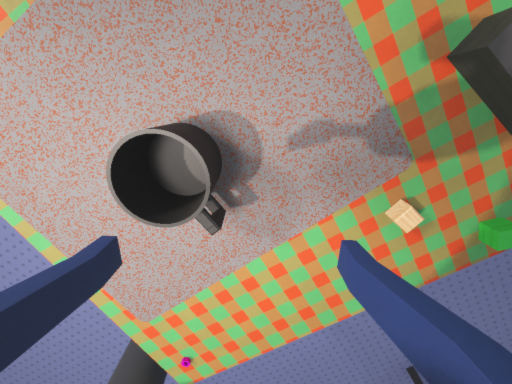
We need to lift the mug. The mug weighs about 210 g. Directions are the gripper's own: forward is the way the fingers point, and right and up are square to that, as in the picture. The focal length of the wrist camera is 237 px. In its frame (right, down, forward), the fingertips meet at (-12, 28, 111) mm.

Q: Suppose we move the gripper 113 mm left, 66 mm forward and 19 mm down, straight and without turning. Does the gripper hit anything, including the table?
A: No

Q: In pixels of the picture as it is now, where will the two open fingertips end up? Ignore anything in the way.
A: (19, 219) and (157, 222)

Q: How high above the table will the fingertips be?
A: 104 mm

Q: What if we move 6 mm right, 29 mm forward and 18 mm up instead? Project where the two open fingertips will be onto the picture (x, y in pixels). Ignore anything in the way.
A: (152, 192) and (336, 196)

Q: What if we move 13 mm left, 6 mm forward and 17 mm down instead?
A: (107, 270) and (306, 274)

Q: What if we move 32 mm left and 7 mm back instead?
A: (38, 257) and (272, 261)

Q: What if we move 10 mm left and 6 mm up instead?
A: (96, 238) and (319, 242)

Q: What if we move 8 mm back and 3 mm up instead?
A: (109, 254) and (345, 258)

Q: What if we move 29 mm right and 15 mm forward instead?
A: (191, 235) and (384, 238)

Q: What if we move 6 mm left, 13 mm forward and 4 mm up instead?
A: (120, 229) and (320, 233)
